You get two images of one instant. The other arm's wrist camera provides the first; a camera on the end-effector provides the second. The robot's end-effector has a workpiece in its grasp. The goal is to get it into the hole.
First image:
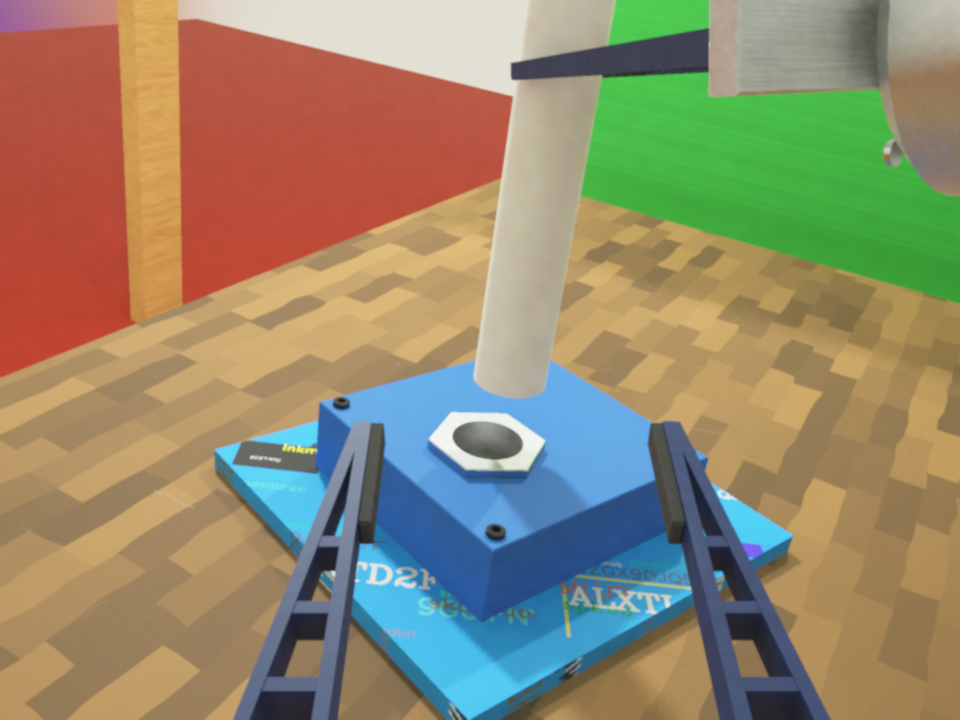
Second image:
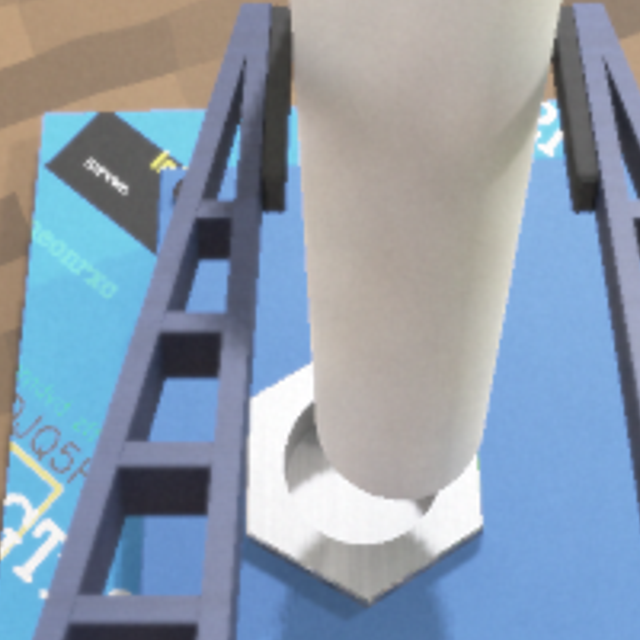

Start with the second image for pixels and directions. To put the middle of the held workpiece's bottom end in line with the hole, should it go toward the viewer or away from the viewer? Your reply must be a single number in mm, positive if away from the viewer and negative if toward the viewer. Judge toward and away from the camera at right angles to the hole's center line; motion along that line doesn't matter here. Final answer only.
0.3
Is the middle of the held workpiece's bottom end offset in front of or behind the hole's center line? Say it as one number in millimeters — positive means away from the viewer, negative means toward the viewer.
-0.3
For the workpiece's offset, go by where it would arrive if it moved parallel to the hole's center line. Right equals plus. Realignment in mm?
-5.0 mm
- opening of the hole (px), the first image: [487, 439]
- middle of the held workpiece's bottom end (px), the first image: [509, 380]
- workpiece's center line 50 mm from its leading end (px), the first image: [533, 235]
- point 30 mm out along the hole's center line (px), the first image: [500, 360]
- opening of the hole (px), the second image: [363, 460]
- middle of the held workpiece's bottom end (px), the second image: [399, 414]
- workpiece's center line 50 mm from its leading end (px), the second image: [408, 262]
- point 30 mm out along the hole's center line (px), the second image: [364, 388]
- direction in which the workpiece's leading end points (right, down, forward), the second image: [0.00, 0.60, 0.80]
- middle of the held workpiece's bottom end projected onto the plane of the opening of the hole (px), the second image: [397, 464]
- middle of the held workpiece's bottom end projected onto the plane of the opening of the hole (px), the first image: [500, 436]
